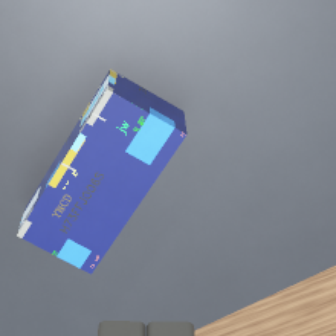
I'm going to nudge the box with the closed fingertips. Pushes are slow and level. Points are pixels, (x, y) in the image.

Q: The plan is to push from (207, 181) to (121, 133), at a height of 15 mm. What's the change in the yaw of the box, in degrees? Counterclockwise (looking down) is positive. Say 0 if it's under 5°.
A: 33
